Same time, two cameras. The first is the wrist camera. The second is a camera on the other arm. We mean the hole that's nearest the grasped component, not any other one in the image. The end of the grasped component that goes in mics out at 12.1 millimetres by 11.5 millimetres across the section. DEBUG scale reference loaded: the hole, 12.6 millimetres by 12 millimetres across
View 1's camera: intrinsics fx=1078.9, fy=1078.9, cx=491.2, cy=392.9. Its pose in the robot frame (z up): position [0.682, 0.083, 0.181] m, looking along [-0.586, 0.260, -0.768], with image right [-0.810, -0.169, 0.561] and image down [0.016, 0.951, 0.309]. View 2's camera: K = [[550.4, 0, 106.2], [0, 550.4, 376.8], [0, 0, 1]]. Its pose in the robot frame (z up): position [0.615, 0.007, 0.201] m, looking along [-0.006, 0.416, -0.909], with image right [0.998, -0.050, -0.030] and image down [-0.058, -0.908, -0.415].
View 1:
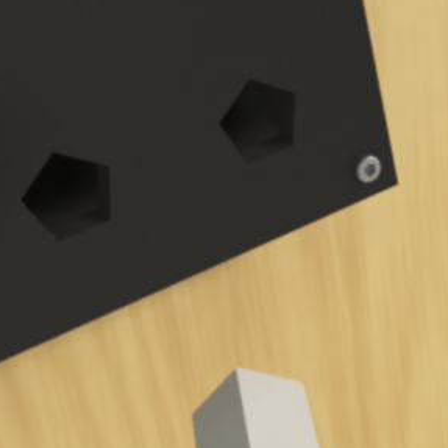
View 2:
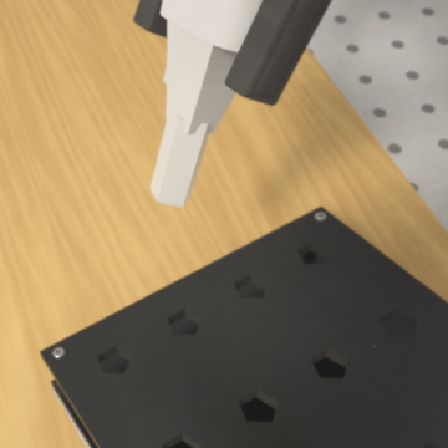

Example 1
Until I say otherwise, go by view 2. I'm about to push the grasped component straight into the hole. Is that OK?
Not yet. Swing the grasped component's tail end 16 deg to the left and 13 deg toward the viewer, pivoting on its tip. Shift the grasped component 4.0 mm to the right and 5.9 mm toward the viewer. Then push it straight in.

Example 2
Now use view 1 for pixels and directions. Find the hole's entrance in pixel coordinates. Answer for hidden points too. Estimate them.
(70, 196)

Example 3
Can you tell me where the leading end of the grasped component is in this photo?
(251, 409)

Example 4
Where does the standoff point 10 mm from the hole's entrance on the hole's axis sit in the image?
(96, 222)

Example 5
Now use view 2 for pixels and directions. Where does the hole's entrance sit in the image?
(184, 322)

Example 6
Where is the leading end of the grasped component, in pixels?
(169, 196)

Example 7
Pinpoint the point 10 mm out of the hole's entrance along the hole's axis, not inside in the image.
(184, 304)

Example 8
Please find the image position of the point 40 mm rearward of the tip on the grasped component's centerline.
(212, 42)

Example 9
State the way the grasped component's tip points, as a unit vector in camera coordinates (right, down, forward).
[-0.18, 0.69, 0.70]

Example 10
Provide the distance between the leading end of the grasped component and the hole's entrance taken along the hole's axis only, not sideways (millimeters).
50.8 mm

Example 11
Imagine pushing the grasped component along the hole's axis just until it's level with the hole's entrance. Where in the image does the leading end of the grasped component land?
(173, 310)

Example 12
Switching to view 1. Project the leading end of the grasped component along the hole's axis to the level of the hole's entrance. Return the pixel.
(90, 240)

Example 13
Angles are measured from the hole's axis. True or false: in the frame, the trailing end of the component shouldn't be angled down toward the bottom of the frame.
True

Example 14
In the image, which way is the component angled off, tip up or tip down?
Tip up
